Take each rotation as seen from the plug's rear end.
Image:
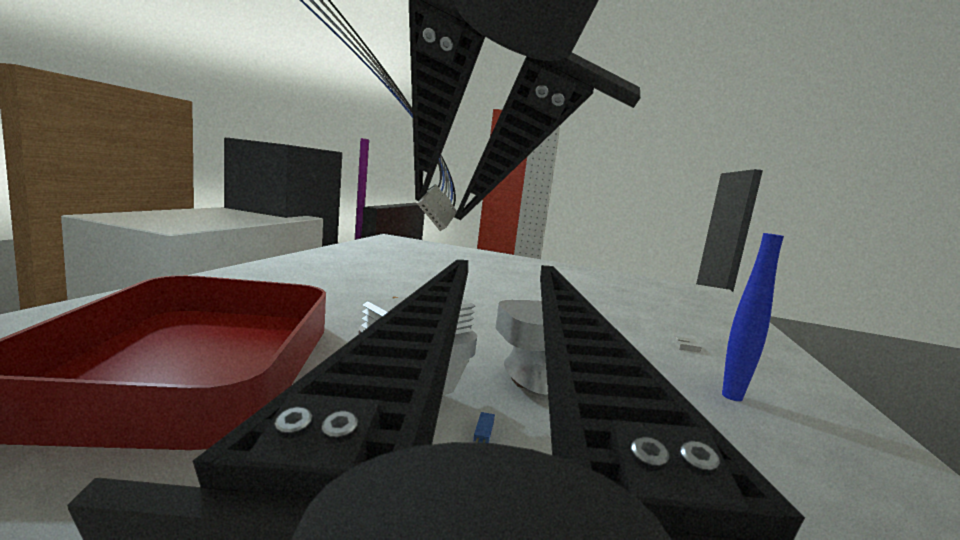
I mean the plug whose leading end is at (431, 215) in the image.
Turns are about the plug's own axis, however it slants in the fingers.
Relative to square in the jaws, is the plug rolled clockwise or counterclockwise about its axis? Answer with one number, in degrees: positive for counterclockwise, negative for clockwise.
+29
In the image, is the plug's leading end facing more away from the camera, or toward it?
toward
